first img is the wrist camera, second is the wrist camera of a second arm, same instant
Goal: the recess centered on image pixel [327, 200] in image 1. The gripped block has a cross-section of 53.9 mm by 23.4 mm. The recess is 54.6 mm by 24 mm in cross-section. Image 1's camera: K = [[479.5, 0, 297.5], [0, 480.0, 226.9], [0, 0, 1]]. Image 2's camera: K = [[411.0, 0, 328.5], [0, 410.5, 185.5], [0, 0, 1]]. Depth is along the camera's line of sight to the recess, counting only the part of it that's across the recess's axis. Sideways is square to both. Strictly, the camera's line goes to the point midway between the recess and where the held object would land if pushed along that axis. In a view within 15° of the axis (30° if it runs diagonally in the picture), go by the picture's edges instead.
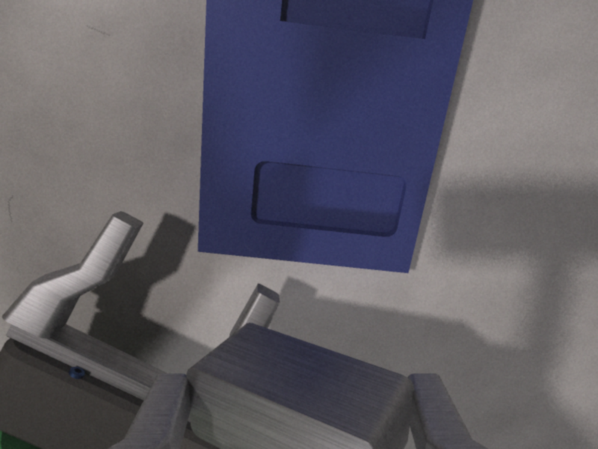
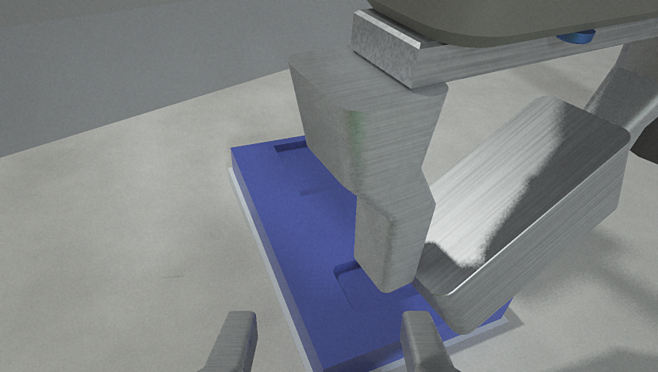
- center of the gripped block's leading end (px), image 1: (320,380)
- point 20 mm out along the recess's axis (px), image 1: (331,222)
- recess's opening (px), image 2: (402,271)
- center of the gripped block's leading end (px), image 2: (507,240)
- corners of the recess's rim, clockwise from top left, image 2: (330,267), (440,235), (474,275), (356,315)
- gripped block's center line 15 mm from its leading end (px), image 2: (502,211)
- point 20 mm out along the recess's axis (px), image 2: (412,237)
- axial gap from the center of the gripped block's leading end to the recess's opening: 54.0 mm
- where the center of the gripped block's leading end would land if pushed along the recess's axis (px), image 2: (454,347)
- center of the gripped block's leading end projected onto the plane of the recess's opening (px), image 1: (314,284)
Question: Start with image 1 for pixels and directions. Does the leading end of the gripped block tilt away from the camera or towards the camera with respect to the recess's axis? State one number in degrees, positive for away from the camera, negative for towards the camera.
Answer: 7
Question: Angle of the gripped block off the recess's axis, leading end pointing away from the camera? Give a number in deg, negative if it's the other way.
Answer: 7
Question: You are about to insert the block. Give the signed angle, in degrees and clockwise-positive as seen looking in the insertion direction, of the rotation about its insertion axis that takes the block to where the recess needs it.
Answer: +7°
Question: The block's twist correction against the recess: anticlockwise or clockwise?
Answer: The twist correction is clockwise.
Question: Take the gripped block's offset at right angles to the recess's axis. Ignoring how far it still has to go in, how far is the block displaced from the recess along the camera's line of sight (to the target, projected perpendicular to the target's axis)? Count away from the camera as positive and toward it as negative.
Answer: +34.6 mm
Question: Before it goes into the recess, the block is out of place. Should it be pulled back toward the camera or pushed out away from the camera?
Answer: Pulled back
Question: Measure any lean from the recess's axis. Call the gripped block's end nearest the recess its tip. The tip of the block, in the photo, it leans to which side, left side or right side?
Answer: right
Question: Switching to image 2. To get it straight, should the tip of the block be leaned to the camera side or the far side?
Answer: Lean it 24° to the camera side.
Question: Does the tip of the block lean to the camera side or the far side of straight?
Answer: It leans to the far side, by 24°.
